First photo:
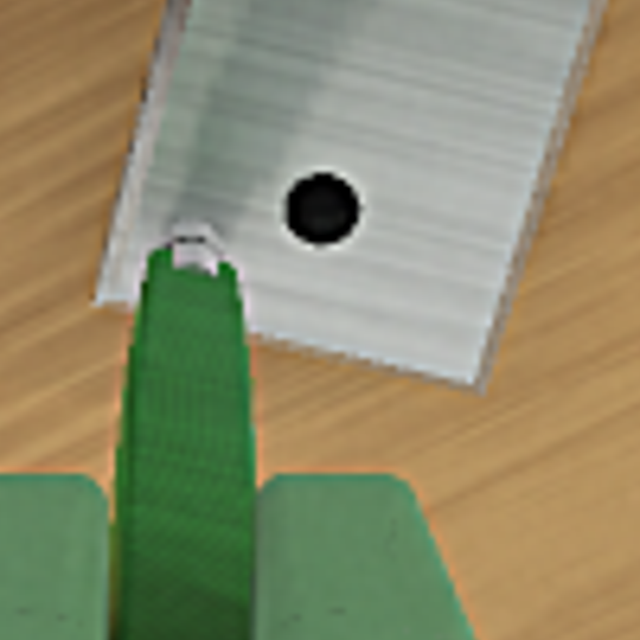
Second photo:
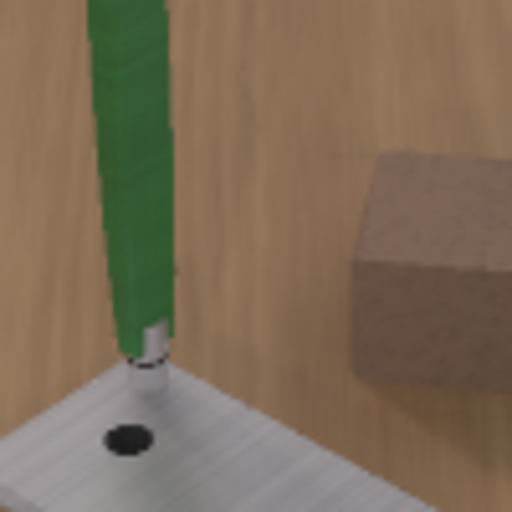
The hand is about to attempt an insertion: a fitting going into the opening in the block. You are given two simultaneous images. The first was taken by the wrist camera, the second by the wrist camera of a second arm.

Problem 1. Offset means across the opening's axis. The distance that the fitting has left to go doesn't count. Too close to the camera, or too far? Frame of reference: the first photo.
Too far.
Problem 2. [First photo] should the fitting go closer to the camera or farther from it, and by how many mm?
closer to the camera, 2.3 mm
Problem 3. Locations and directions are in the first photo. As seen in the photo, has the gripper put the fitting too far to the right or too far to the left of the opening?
It has put it too far to the left.
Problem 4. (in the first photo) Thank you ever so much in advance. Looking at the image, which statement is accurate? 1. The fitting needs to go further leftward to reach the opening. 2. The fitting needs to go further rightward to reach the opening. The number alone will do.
2
